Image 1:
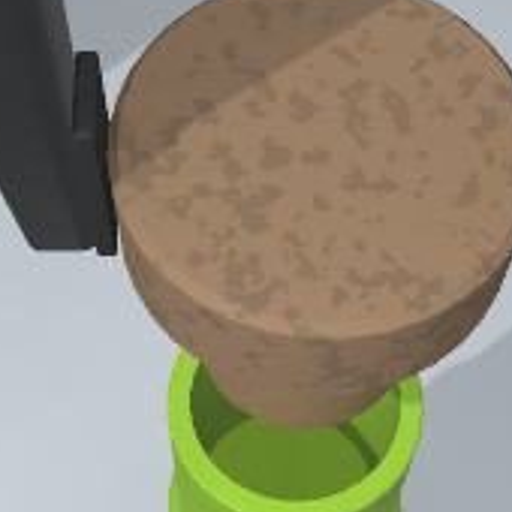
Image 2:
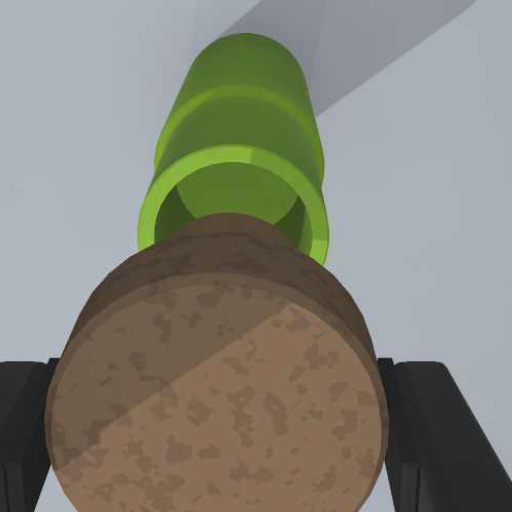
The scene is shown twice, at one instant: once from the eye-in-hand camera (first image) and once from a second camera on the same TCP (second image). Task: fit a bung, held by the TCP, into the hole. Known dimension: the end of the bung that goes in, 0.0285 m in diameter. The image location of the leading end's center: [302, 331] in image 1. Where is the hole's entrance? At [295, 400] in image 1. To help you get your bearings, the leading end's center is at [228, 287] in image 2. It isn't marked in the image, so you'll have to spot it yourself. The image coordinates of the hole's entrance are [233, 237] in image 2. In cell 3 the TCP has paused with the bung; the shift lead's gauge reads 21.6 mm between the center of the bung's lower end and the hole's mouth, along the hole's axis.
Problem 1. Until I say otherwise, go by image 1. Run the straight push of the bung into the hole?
Yes. It's lined up and straight, so guide it straight in.
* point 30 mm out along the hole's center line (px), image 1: [306, 298]
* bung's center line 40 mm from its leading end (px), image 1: [324, 138]
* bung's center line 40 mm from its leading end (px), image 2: [216, 436]
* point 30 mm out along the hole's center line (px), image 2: [226, 311]
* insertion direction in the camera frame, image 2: [0.00, -0.26, 0.97]
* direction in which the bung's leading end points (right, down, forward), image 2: [0.00, -0.26, 0.96]
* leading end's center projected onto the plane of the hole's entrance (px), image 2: [233, 237]
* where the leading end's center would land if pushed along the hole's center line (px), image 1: [295, 401]
